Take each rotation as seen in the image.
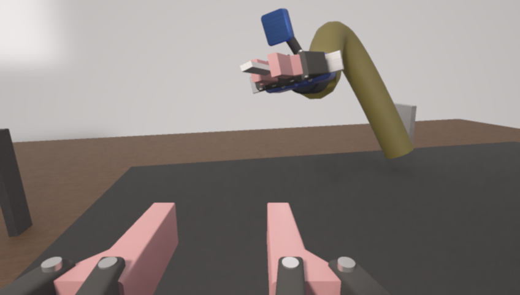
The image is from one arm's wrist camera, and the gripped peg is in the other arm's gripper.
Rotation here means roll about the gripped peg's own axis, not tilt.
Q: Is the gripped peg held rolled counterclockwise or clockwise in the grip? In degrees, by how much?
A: counterclockwise, 8°
